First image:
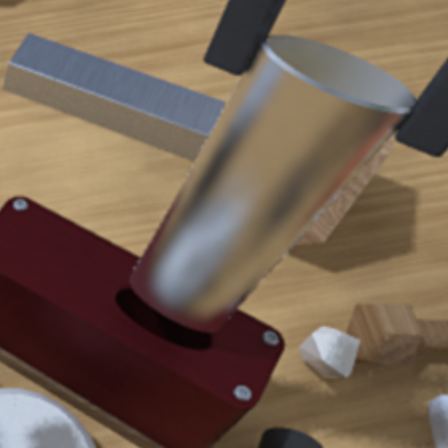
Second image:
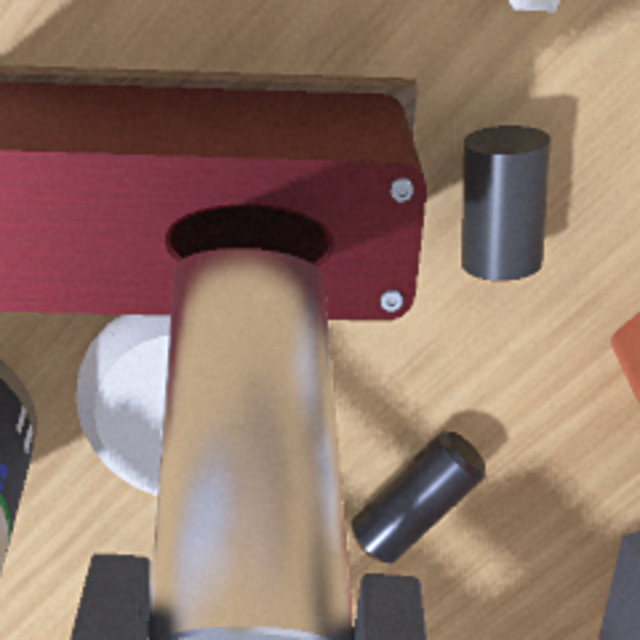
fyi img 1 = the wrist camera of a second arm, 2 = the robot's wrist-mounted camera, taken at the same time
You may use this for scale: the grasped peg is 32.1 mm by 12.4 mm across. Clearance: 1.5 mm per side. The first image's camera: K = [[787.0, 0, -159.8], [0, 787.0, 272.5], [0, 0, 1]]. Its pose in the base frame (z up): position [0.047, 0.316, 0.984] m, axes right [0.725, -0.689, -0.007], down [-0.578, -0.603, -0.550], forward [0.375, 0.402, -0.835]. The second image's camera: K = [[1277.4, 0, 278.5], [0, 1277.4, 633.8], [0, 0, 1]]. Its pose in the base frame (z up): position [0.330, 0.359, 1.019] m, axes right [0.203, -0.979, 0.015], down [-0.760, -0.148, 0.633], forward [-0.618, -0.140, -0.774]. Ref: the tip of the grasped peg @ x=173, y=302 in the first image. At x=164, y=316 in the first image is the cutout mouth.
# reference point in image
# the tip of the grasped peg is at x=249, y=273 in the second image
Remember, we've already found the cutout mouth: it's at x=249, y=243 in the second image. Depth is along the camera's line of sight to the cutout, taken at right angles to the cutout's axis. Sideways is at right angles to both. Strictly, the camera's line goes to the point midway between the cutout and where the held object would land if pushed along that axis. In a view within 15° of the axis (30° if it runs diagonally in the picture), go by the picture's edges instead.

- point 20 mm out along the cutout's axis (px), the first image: x=184, y=285
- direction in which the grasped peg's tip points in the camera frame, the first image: [0.07, 0.46, 0.88]
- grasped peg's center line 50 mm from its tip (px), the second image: x=250, y=415
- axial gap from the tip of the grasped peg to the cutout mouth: 12 mm
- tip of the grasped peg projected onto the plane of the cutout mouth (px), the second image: x=249, y=251
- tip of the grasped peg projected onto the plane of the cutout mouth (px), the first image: x=161, y=320

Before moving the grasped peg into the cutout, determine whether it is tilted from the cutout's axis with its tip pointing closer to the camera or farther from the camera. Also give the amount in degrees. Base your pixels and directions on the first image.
farther, 7 deg

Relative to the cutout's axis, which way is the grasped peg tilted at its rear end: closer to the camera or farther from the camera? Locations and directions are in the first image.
closer

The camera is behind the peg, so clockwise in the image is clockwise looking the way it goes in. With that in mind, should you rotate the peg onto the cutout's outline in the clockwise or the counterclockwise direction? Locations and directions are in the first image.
Rotate it in the counterclockwise direction.

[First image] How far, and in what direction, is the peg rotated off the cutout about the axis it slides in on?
2 degrees clockwise

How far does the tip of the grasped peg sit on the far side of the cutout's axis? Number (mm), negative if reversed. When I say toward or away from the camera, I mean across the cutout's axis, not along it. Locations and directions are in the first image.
-2

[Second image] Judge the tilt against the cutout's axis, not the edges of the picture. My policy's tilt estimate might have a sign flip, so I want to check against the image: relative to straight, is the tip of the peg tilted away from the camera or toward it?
The tip is tilted toward the camera.

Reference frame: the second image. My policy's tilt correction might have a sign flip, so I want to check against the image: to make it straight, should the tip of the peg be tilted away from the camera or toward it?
The tip should be tilted away from the camera.
